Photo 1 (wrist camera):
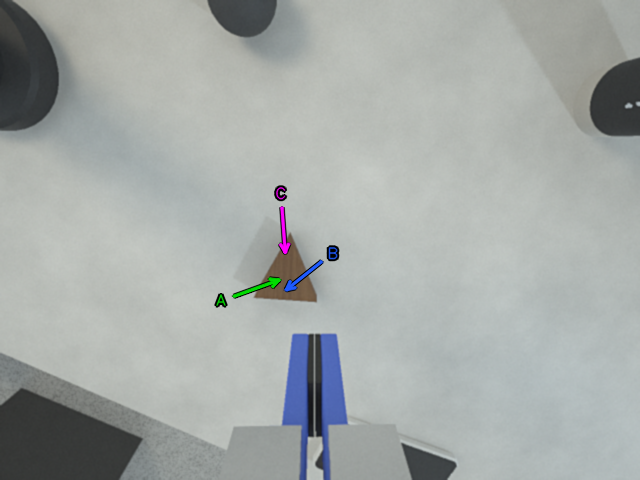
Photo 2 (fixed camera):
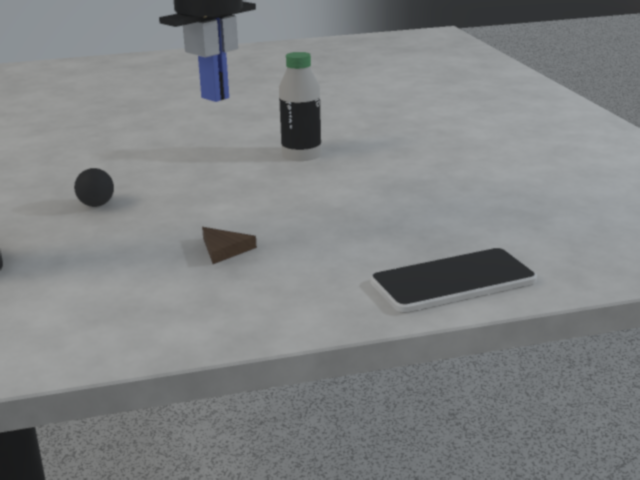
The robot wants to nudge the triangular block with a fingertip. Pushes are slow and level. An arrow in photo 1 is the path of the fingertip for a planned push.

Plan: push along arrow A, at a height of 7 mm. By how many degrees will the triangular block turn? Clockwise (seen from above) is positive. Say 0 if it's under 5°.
-26
